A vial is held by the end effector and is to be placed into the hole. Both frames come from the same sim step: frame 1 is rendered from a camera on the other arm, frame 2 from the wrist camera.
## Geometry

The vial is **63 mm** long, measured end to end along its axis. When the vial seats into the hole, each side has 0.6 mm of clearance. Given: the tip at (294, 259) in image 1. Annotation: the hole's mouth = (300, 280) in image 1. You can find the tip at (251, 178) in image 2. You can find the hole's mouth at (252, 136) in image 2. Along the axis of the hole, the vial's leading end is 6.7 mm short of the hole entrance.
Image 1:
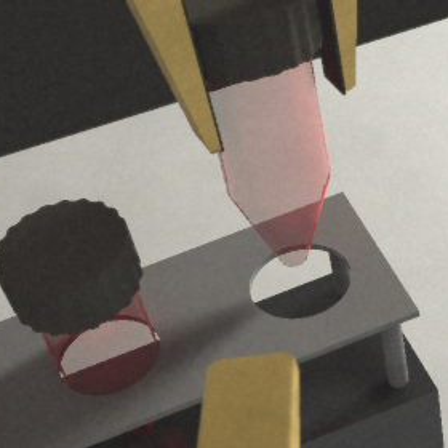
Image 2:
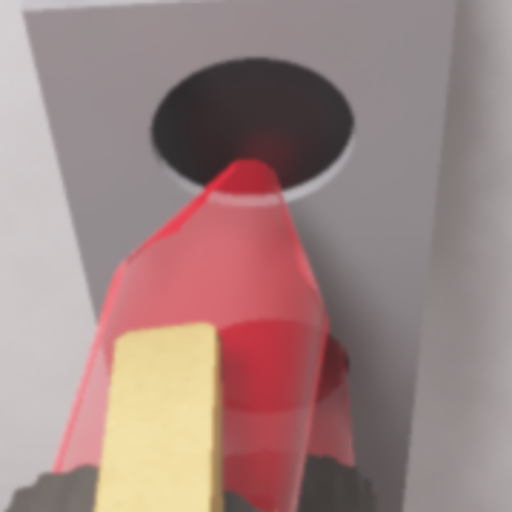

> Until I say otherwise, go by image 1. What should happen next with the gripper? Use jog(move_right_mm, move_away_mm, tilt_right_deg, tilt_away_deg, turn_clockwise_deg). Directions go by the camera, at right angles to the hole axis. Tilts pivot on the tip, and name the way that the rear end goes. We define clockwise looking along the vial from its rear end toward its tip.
jog(0.2, -0.2, -1, -12, 0)
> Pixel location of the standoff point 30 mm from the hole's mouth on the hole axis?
(277, 183)
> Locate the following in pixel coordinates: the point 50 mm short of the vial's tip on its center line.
(253, 55)
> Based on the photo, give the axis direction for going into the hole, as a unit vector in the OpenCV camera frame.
[0.17, 0.62, 0.76]
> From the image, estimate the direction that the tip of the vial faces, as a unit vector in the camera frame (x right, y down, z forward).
[0.17, 0.77, 0.62]
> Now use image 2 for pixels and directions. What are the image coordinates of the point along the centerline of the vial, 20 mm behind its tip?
(220, 306)
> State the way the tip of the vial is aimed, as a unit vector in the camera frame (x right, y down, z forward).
[0.19, -0.77, 0.61]
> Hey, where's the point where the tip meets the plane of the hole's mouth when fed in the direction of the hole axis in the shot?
(250, 137)
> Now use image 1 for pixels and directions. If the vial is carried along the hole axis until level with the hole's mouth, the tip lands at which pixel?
(299, 279)
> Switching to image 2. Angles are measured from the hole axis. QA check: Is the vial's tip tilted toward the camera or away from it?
The tip is tilted 3° away from the camera.
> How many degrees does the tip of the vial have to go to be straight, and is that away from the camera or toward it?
3°, toward the camera
